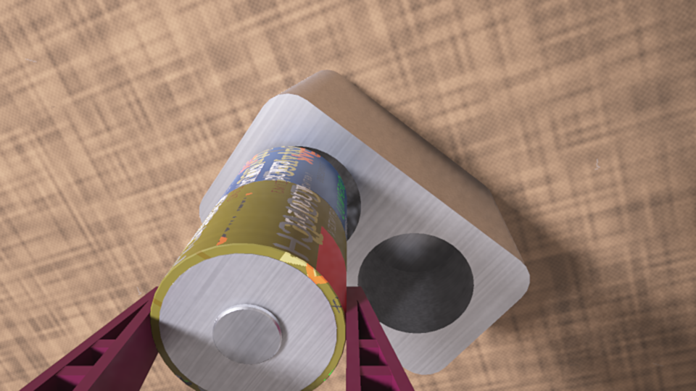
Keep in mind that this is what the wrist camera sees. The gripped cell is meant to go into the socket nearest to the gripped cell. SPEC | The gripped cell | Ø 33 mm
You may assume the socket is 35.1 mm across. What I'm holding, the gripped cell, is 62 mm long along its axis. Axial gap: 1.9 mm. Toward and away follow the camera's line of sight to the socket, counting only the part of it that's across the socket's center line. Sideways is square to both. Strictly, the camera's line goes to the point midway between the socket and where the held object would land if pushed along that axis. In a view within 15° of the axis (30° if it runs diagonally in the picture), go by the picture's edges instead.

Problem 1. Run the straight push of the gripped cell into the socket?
No. Swing the gripped cell's tail end 5.8 deg left and 3.6 deg away from the camera, pivoting on its tip. Move the gripped cell 3 mm right. Then push it straight in.

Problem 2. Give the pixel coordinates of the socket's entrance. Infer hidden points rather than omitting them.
(301, 204)

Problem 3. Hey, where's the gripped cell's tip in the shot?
(290, 201)

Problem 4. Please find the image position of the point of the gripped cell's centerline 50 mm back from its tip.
(259, 296)

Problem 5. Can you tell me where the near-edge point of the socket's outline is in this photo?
(331, 155)

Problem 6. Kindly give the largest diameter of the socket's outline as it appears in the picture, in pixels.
119 px

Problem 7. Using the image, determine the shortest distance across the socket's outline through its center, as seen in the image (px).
108 px

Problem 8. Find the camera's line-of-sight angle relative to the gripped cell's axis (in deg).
22.3 deg

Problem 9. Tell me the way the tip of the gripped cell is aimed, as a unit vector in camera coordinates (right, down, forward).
[0.00, -0.35, 0.94]

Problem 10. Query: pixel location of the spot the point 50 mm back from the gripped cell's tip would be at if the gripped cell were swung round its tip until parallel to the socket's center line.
(229, 295)

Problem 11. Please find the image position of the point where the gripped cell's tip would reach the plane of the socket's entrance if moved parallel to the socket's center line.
(291, 198)

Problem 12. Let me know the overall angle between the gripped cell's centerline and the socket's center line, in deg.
6.8 deg
